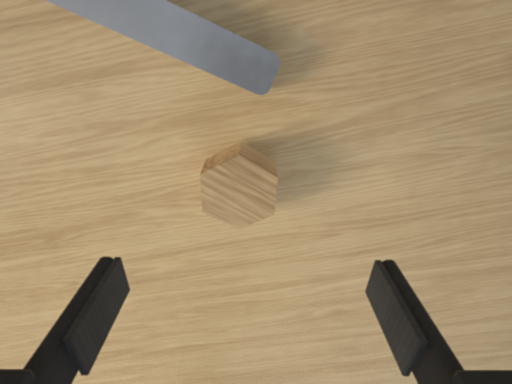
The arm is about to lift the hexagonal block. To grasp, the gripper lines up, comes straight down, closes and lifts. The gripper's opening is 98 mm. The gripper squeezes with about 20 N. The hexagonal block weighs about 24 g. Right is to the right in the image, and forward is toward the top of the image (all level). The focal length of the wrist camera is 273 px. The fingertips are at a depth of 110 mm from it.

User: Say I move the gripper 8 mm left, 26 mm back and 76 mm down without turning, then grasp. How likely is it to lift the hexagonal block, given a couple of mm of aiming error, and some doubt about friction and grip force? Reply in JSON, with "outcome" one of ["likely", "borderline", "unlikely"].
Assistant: {"outcome": "unlikely"}

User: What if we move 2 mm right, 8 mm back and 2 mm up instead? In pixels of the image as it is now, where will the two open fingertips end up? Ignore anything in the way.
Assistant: (134, 290) and (372, 292)

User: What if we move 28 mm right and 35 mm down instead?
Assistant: (207, 222) and (397, 225)

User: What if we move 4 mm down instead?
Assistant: (130, 265) and (365, 267)

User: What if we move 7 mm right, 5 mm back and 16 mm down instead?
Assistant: (158, 254) and (370, 257)

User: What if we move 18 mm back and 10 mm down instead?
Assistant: (143, 285) and (353, 286)

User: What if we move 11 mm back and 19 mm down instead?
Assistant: (147, 261) and (350, 263)

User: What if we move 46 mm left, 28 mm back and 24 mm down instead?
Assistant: (70, 278) and (256, 280)
